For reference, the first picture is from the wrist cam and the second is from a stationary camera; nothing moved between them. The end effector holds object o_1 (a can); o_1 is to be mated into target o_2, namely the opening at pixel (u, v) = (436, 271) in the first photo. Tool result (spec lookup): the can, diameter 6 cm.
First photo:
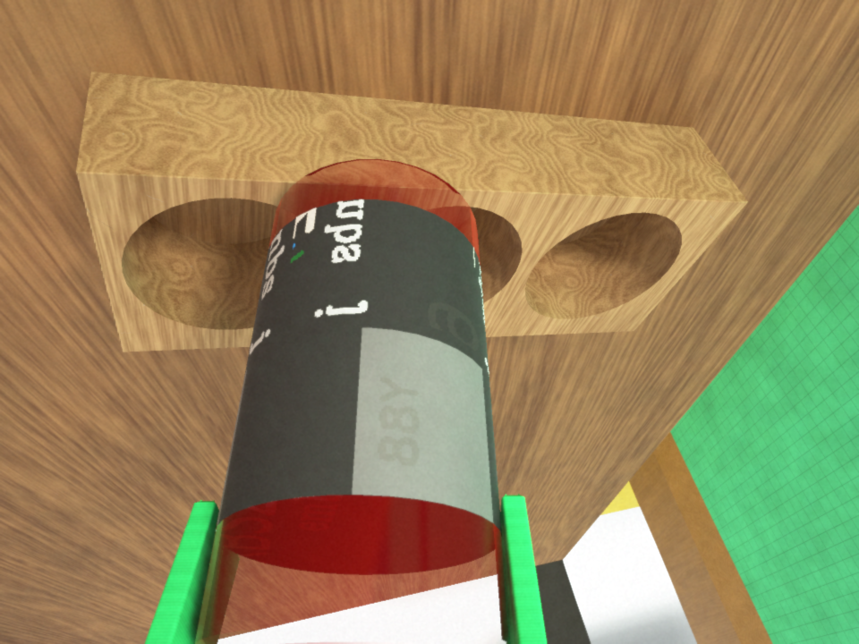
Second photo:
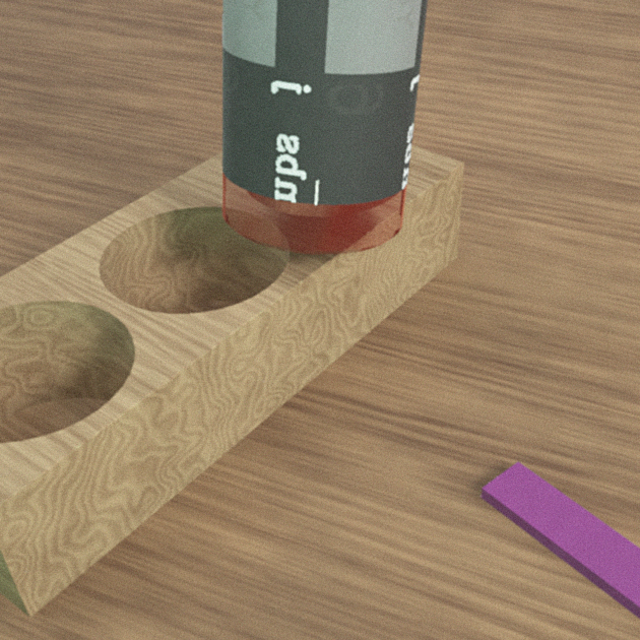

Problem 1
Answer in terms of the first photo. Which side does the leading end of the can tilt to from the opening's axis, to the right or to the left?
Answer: Right

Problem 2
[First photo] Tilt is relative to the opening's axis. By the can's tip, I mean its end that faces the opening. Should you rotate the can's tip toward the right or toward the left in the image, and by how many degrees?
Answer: Toward the left, 12°

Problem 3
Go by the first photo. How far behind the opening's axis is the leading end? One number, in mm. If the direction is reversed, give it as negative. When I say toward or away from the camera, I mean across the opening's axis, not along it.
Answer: -37

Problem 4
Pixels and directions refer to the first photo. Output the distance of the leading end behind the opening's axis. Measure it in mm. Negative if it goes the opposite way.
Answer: -37

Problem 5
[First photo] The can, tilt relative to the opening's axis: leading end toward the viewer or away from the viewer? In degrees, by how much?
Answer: Away, 3°

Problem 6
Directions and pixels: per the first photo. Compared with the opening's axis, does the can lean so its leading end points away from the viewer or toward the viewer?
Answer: Away
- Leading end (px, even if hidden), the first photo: [376, 234]
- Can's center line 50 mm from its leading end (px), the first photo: [369, 380]
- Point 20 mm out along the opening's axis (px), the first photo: [449, 316]
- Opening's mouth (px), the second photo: [194, 256]
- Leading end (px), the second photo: [312, 220]
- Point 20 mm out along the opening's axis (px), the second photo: [186, 204]
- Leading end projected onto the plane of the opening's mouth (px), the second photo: [313, 244]
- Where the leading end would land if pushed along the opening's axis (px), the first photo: [371, 212]

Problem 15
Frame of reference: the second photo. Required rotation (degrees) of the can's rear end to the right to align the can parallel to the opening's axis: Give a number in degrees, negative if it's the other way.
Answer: -7

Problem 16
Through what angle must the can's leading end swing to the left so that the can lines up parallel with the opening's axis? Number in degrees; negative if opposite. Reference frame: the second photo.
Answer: -7
